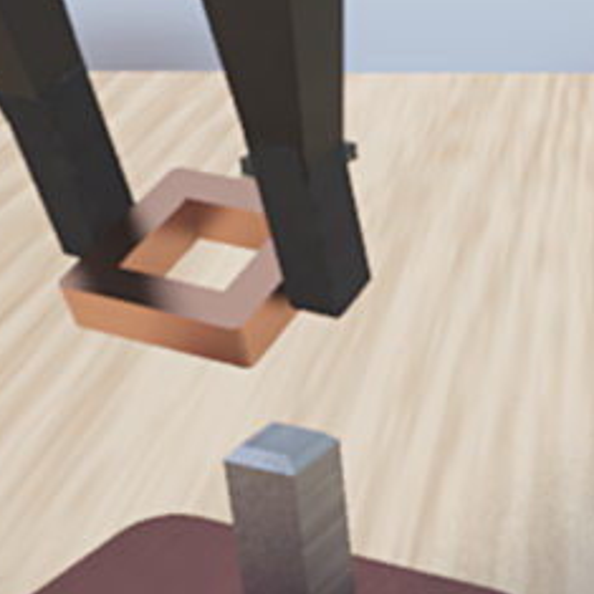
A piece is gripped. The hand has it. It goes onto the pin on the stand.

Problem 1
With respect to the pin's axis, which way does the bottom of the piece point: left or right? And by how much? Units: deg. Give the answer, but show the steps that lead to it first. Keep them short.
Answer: Bottom at [217, 284]
10 mm back along its center line: [198, 224]
If it were straight, that would be at [207, 213]
The difference has a component of 10.1 px left
At about 7.66 px/mm, that's 10.1 / 7.66 = 1.3 mm
Its tail end leans asin(1.3 / 10) = 7° that way, so its bottom points right
Final answer: 7° right
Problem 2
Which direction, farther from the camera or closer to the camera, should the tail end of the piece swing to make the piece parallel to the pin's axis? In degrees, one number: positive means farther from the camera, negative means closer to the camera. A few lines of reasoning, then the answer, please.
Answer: If it were straight, the piece would be seen about 70° from end-on
It's seen about 54° from end-on
Its tail end leans 70 - 54 = 16° closer to the camera, so its bottom points farther from the camera
Final answer: 16
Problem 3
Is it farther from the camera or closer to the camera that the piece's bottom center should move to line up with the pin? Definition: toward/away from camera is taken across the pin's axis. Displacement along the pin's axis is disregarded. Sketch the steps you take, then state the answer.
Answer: Bottom at [217, 284], pin at [280, 438]
Gap along the axis ≈ 29.9 mm
Pushed straight on, it lands at [245, 473]
Its miss has a component of 31.0 px closer to the camera
Scale that way ≈ 2.95 px/mm
Offset = 31.0 / 2.95 = 10.5 mm
Final answer: Farther
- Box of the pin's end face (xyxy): [238, 420, 321, 456]
